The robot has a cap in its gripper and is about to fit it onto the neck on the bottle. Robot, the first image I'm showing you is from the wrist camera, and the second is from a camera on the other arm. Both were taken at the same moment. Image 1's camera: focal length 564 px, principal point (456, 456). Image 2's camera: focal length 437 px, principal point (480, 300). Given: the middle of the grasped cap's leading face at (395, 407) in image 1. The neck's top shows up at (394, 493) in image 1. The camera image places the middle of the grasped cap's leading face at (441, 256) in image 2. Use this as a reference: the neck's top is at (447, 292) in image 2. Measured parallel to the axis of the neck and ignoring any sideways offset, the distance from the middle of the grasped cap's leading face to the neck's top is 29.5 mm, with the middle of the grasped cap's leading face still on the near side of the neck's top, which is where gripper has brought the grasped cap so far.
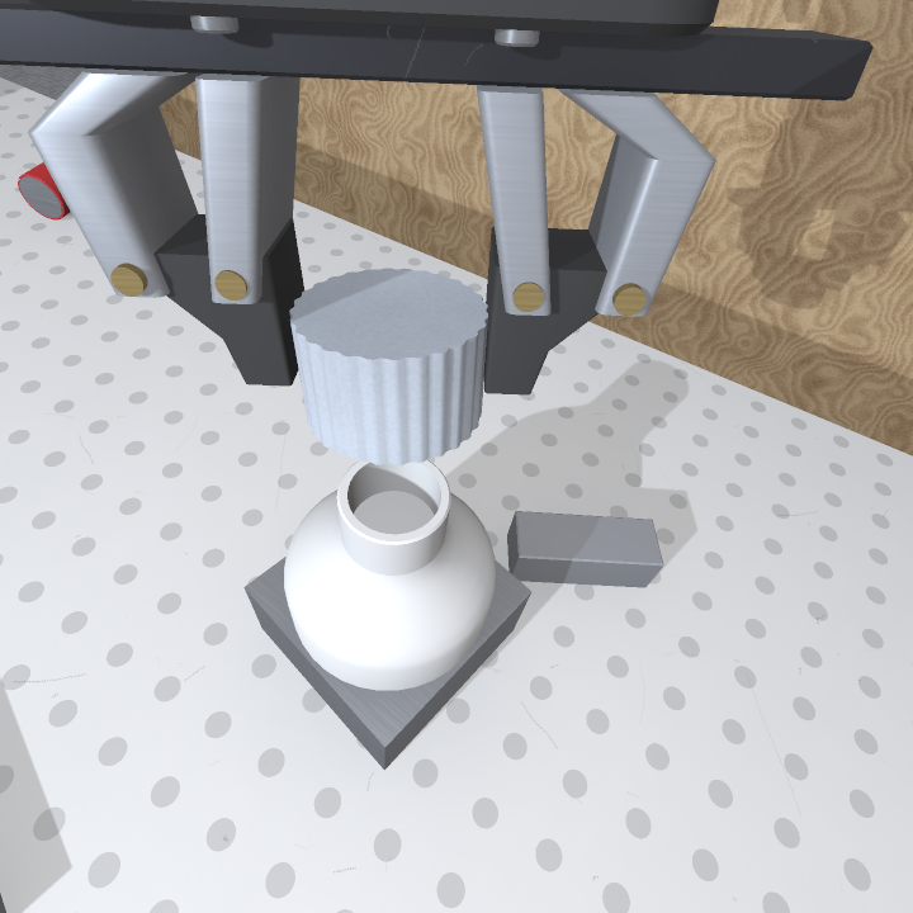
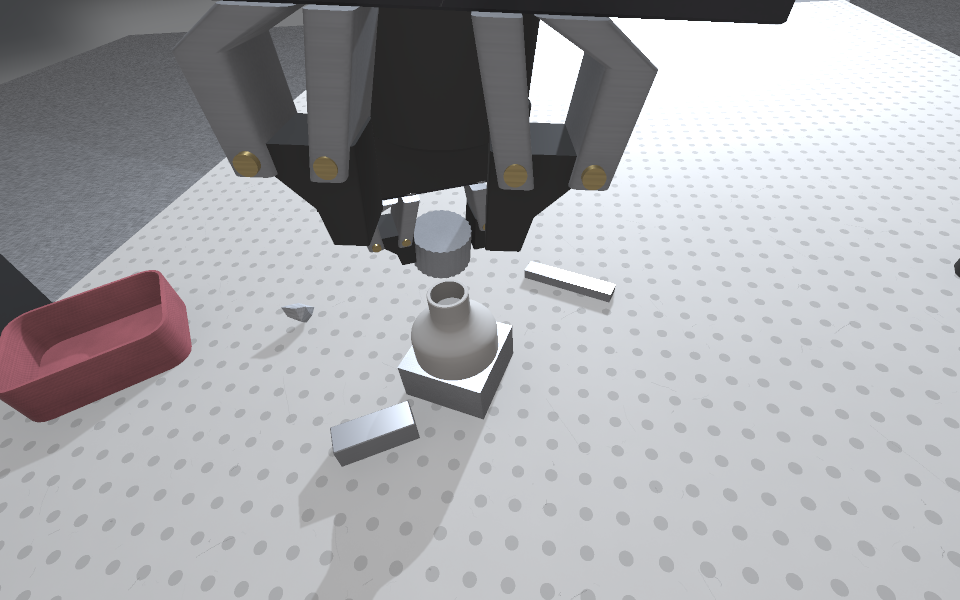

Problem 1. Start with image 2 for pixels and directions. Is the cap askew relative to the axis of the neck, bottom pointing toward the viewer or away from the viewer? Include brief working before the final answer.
If it were straight, the cap would be seen about 52° from end-on
It's seen about 43° from end-on
Its top leans 52 - 43 = 9° toward the viewer, so its bottom points away from the viewer
Answer: Away
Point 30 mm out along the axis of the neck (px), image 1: (397, 407)
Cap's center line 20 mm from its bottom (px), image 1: (391, 314)
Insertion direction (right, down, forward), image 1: [-0.10, 0.62, 0.78]
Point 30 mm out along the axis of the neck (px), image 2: (440, 255)
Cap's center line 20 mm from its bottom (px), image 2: (441, 232)
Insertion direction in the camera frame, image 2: [0.08, 0.72, 0.69]
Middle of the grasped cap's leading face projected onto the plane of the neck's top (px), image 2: (448, 292)
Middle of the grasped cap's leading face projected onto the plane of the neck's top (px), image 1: (393, 492)
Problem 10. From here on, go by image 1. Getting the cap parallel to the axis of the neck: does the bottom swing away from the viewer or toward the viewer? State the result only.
Away
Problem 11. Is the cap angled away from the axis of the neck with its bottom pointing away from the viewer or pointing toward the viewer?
Toward
